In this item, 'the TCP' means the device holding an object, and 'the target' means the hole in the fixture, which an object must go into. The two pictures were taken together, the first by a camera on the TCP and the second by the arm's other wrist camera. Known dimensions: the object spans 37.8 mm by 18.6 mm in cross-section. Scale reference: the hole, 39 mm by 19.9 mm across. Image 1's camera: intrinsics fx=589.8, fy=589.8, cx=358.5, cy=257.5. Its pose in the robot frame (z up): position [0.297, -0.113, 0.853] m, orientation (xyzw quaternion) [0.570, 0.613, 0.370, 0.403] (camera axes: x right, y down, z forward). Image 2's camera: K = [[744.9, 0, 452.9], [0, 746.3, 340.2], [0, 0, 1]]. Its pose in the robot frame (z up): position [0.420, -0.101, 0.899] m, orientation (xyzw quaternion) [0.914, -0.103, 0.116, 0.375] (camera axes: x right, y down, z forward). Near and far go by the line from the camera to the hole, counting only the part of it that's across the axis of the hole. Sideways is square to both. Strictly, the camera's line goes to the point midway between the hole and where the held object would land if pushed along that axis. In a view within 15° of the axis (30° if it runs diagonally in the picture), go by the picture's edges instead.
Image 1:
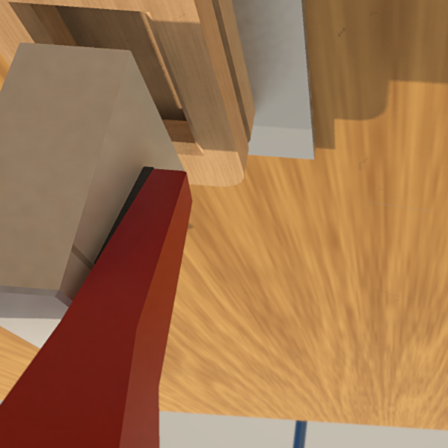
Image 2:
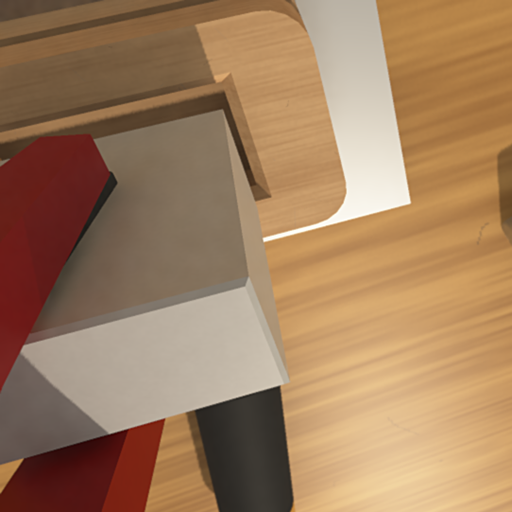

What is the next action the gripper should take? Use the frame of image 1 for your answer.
It's lined up and straight, so push it straight in.
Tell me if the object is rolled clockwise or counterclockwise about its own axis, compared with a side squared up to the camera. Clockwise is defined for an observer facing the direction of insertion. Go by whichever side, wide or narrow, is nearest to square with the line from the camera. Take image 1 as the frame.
Counterclockwise
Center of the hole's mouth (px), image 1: (122, 91)
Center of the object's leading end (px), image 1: (115, 114)
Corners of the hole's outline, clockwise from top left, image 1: (25, 11), (141, 20), (194, 150), (108, 144)
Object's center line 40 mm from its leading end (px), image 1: (59, 305)
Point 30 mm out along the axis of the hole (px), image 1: (83, 224)
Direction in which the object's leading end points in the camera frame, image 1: [0.07, -0.91, 0.41]
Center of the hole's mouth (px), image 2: (125, 169)
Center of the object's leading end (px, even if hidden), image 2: (124, 187)
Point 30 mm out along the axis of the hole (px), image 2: (121, 278)
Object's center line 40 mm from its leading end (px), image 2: (118, 355)
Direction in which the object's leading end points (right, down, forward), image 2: [-0.28, -0.66, 0.69]
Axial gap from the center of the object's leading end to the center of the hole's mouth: 5.5 mm
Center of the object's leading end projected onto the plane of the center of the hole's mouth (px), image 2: (125, 170)
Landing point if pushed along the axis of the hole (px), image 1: (122, 91)
